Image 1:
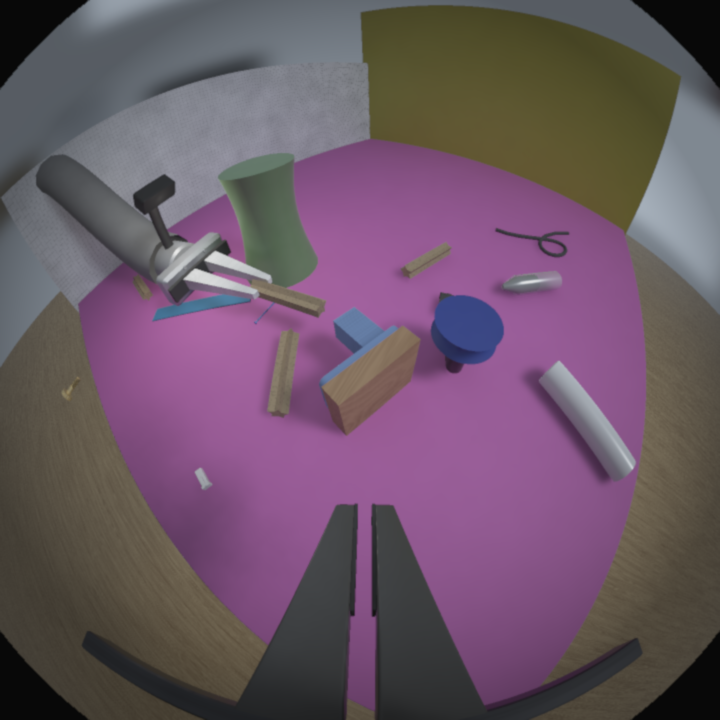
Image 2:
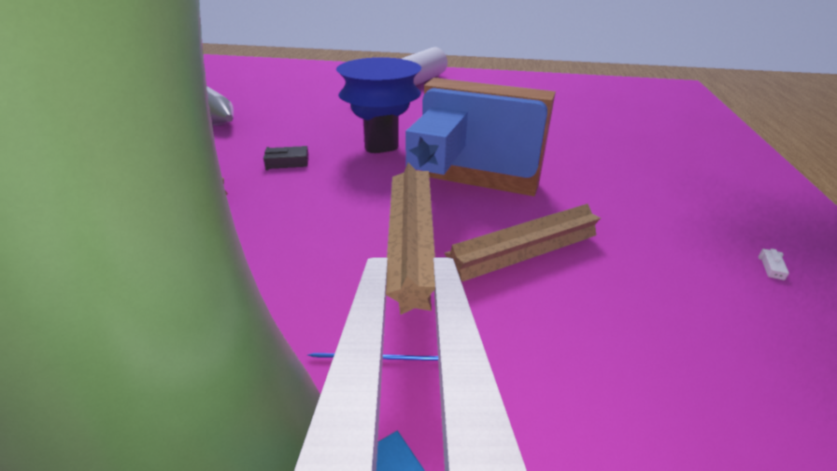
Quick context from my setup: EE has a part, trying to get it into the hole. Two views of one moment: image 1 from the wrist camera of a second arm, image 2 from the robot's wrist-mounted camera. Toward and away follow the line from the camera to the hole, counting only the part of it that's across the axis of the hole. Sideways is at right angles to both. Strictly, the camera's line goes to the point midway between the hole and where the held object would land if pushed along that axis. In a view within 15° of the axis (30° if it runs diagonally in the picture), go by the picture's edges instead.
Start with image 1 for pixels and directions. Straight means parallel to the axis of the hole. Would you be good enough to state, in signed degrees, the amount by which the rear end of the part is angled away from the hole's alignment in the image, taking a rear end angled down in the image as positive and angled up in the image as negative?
+20°
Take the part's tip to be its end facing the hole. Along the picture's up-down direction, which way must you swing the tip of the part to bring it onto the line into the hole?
Downward
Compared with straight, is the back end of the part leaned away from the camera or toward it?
Toward the camera
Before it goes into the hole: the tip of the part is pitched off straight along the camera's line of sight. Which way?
Away from the lens
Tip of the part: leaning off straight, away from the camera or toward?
Away
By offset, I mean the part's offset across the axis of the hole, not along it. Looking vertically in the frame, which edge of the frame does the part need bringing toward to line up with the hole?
The top edge
